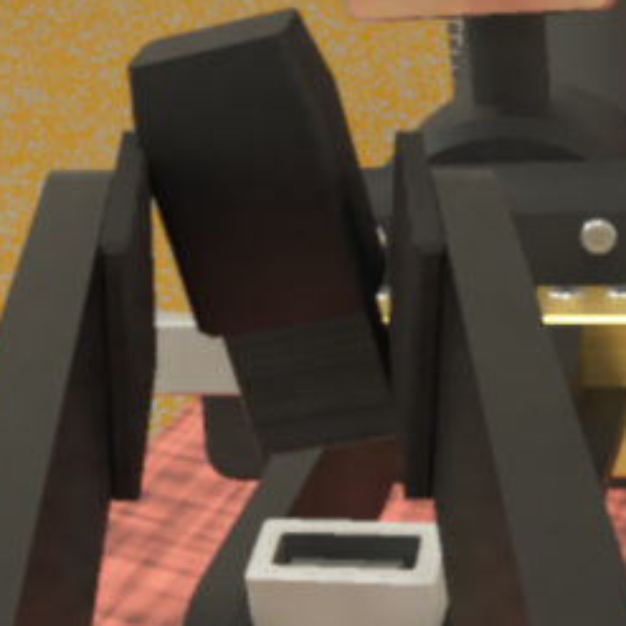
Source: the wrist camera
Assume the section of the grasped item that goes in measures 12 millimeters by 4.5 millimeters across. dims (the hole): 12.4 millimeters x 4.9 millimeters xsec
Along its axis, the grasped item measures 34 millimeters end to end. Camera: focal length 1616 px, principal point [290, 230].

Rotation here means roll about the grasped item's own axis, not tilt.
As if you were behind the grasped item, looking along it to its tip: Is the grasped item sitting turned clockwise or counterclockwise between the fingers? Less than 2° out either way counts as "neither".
Clockwise
